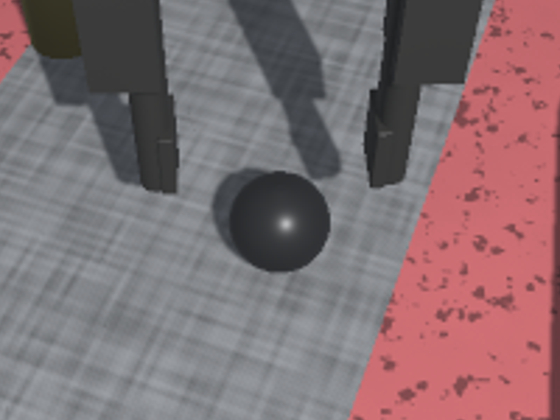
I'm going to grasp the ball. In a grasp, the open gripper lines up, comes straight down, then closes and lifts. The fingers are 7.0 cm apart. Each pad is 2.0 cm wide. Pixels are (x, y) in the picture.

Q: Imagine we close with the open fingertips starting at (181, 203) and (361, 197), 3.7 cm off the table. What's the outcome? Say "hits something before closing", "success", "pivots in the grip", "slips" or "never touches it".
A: slips
